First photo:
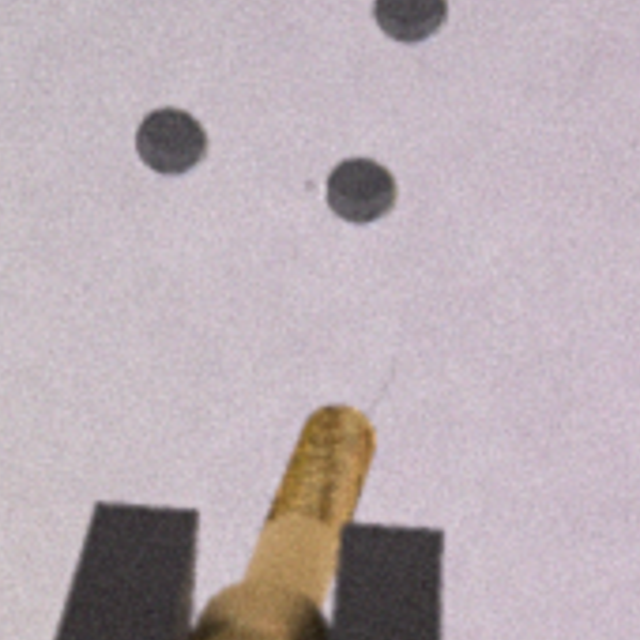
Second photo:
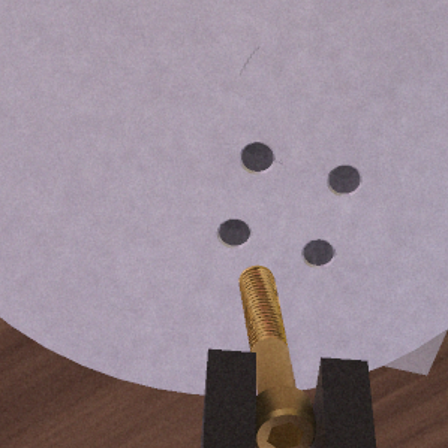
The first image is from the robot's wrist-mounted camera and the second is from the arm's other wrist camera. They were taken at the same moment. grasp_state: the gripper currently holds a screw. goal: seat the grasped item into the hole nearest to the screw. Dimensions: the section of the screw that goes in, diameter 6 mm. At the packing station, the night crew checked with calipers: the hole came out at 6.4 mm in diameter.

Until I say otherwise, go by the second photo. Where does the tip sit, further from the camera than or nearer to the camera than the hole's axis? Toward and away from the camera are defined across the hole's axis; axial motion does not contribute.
Nearer
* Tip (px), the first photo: [339, 437]
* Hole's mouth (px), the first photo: [359, 193]
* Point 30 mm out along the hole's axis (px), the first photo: [347, 306]
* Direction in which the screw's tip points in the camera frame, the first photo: [0.08, -0.36, 0.93]
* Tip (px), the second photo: [256, 279]
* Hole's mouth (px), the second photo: [257, 158]
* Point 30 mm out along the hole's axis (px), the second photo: [257, 240]
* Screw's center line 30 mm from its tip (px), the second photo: [277, 393]
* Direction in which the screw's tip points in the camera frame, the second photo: [-0.17, -0.63, 0.75]
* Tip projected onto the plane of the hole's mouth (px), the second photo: [257, 140]
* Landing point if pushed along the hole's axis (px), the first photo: [360, 234]
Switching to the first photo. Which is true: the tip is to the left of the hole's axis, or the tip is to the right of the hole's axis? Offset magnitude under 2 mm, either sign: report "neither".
neither
